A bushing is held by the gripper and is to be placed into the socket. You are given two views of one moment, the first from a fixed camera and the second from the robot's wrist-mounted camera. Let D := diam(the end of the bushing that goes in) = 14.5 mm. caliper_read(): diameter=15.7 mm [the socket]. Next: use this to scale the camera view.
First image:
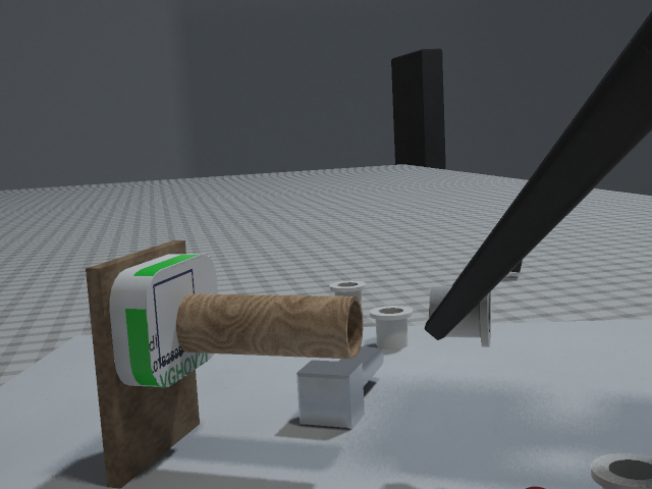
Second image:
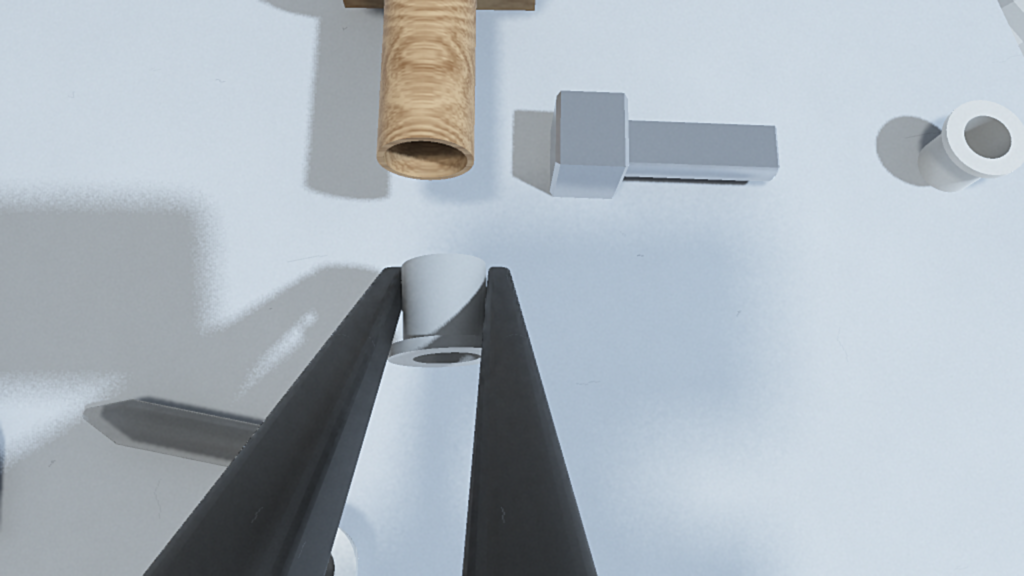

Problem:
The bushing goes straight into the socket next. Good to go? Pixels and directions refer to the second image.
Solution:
No. Swing the bushing's tail end 3.2° left, pivoting on its leading end. Shift the bushing 3.8 mm left and 4.7 mm farther from the camera. Then push it straight in.
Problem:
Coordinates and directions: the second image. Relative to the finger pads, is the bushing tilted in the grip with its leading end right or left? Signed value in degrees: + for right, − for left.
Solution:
-3.3
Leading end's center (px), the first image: (432, 311)
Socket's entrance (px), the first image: (354, 327)
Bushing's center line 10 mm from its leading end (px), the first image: (467, 311)
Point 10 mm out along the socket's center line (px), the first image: (388, 328)
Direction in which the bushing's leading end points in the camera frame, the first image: [-0.97, 0.01, 0.25]
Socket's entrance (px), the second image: (425, 160)
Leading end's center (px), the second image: (443, 266)
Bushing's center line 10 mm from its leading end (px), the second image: (445, 322)
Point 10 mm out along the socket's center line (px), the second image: (424, 210)
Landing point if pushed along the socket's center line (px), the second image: (446, 149)
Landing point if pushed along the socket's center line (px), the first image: (358, 309)
